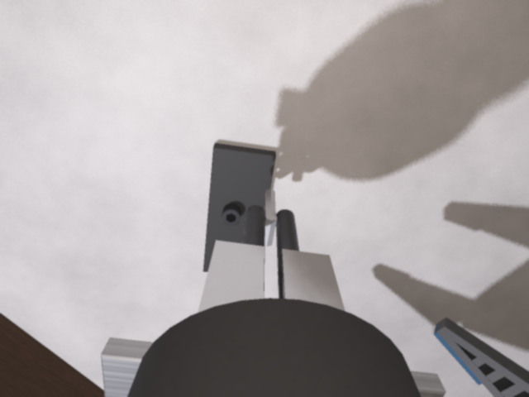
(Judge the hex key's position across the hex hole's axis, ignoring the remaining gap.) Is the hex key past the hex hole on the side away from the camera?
No
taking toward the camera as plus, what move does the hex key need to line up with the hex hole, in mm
-19 mm
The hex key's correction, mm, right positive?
-23 mm
